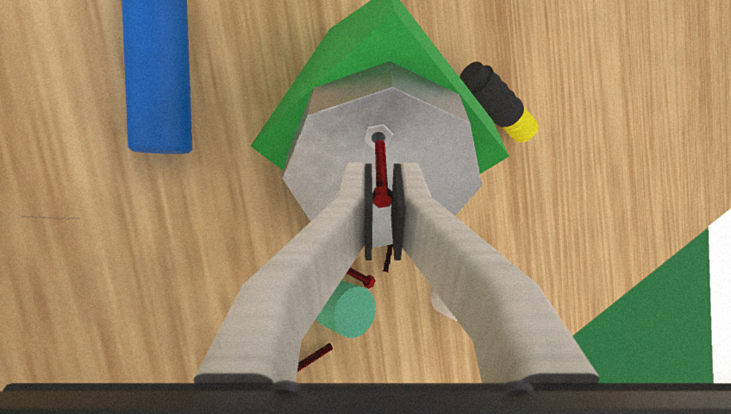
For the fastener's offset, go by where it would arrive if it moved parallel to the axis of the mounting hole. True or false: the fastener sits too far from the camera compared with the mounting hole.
True

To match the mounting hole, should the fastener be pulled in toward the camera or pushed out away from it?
Pulled in

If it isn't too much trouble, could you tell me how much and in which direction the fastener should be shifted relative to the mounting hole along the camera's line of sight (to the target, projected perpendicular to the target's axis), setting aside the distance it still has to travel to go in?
3 mm toward the camera
